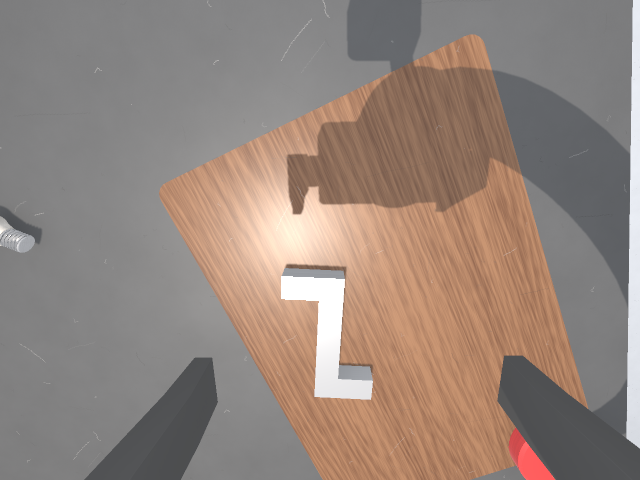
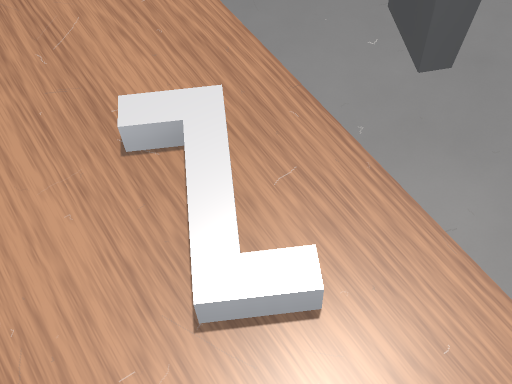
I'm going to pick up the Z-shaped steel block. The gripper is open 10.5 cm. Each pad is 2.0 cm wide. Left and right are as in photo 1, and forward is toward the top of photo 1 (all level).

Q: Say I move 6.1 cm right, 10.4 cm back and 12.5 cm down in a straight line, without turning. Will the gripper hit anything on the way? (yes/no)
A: no
